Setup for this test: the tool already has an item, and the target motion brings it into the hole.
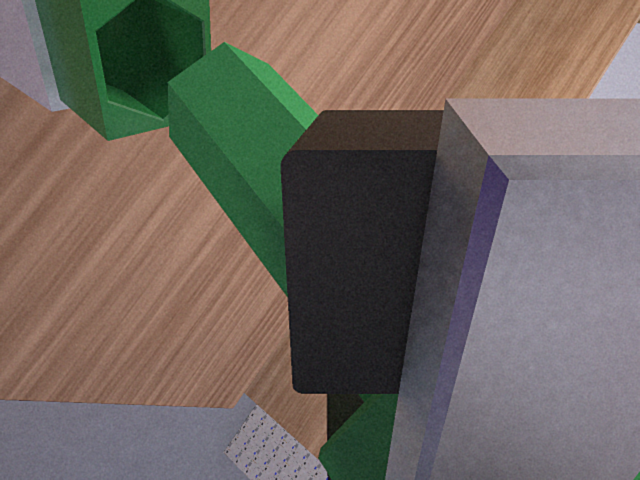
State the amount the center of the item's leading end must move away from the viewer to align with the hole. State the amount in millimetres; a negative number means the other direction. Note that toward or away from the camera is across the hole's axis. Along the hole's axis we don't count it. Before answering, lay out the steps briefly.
Tip at (219, 100), hole at (157, 60)
Gap along the axis ≈ 14.4 mm
Pushed straight in, it lands at (183, 78)
Its miss has a component of 31.7 px away from the viewer
Scale that way ≈ 4.08 px/mm
Offset = 31.7 / 4.08 = 7.8 mm
Answer: -7.8

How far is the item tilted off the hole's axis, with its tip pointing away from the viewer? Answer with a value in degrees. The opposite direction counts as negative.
-5

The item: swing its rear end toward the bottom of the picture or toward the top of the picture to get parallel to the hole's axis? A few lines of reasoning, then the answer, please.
Tip at (219, 100)
20 mm back along its center line: (269, 159)
If it were straight, that would be at (279, 135)
The difference has a component of 25.6 px toward the bottom of the picture
At about 5.11 px/mm, that's 25.6 / 5.11 = 5.0 mm
Its rear end leans asin(5.0 / 20) = 14° that way, so its tip points toward the top of the picture
Answer: up

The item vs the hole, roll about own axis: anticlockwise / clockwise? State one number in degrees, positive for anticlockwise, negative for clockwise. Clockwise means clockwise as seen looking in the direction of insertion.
3
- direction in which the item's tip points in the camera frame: [-0.59, -0.71, 0.38]
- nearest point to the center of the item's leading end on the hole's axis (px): (193, 81)
